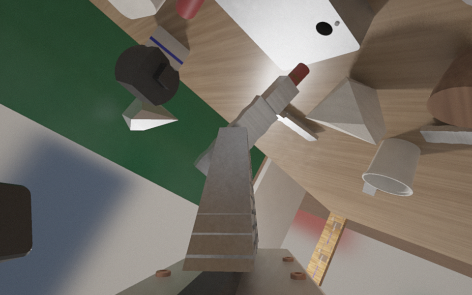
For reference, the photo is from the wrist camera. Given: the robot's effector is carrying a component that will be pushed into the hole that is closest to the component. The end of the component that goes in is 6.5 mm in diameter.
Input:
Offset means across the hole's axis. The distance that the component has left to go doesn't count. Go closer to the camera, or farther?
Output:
Closer.
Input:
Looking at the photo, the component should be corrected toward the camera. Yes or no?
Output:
Yes
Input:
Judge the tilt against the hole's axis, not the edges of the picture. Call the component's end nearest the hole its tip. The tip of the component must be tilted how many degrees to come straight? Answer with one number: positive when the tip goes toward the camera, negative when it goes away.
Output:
-7°
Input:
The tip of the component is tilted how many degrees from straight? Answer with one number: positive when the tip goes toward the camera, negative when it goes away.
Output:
+7°
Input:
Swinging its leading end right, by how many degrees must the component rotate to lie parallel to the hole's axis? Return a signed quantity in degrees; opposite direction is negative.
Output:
-15
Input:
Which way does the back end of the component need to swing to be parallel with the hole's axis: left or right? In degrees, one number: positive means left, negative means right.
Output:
-15
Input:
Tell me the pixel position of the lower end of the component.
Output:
x=304, y=67
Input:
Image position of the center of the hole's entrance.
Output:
x=324, y=28
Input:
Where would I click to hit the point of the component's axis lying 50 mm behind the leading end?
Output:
x=228, y=149
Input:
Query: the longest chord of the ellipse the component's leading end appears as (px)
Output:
14 px
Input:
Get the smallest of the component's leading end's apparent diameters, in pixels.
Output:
7 px
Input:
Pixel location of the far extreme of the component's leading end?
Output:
x=302, y=71
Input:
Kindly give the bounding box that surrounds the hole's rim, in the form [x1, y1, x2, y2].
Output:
[316, 21, 332, 35]
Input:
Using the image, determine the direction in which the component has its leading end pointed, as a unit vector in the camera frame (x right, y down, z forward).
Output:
[0.68, -0.73, 0.09]
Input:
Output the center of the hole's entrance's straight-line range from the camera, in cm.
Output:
13.2 cm
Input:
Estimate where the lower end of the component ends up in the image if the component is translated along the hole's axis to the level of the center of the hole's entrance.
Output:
x=319, y=38
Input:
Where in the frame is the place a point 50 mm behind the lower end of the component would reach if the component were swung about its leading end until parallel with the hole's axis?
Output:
x=253, y=164
